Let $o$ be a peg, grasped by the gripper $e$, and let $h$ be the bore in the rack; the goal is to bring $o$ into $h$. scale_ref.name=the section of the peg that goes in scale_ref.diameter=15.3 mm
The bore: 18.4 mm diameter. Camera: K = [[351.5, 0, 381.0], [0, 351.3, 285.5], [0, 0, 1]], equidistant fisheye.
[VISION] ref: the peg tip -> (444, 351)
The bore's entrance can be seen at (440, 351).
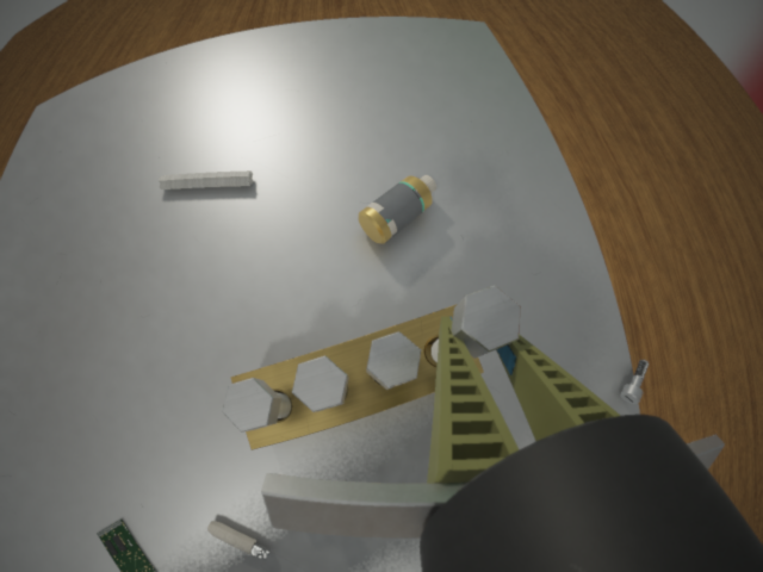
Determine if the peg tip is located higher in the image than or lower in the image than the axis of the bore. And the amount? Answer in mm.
lower, 1 mm

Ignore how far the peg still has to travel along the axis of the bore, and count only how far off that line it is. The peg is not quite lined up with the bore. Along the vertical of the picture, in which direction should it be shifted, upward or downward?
Upward
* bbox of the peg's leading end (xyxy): [431, 338, 457, 364]
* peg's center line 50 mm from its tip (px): (469, 334)
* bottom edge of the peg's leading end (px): (444, 364)
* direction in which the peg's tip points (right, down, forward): [-0.05, 0.33, 0.94]

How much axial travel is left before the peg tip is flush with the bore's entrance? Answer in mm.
Can't tell exactly from this far: roughly 0 to 16 mm. A closer look would help.
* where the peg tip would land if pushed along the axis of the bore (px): (441, 353)
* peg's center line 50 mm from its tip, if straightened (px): (469, 334)
